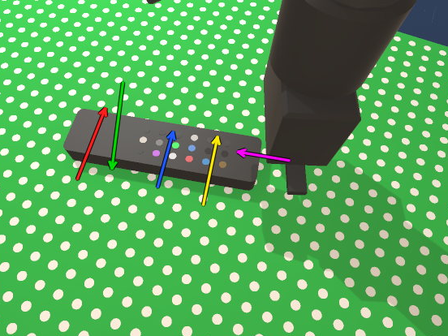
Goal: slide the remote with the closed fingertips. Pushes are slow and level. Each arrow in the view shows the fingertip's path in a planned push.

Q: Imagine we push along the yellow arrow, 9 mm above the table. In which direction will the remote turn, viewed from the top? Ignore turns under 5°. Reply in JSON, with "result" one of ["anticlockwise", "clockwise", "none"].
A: {"result": "anticlockwise"}
